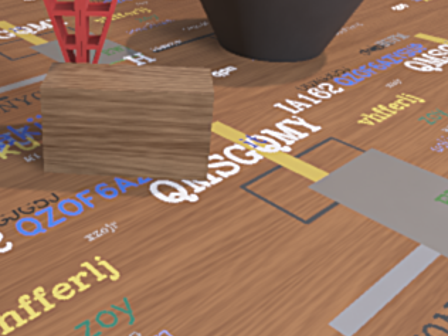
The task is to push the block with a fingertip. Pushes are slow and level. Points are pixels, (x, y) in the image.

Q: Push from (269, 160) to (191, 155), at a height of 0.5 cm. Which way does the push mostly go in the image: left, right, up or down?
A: left

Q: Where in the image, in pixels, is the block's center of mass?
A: (127, 119)

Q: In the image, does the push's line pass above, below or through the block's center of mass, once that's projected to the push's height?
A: Through it

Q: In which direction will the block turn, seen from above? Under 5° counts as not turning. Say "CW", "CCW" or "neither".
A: neither
